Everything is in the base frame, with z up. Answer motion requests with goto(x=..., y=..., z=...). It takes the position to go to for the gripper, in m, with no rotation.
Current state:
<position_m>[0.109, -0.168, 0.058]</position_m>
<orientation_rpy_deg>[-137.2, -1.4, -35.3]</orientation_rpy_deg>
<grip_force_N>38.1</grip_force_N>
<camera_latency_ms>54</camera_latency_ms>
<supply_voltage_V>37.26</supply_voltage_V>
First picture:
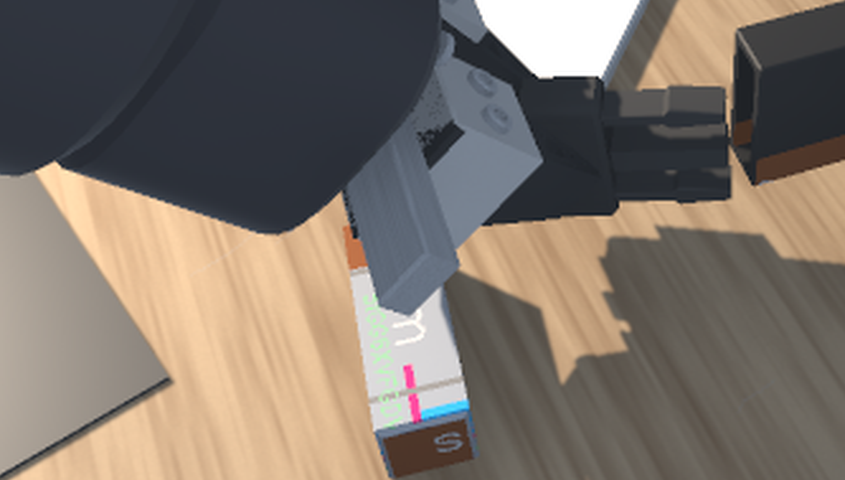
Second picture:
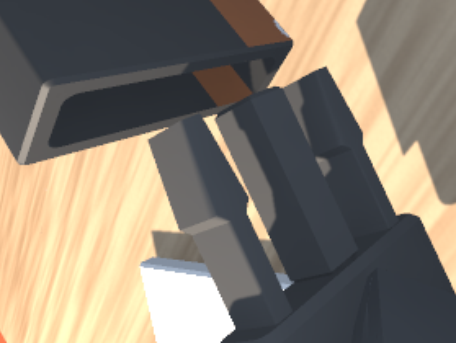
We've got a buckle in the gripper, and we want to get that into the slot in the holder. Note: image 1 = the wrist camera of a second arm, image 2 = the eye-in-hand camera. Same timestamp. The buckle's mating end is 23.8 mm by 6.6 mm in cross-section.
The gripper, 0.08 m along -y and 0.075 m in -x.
goto(x=0.034, y=-0.248, z=0.058)
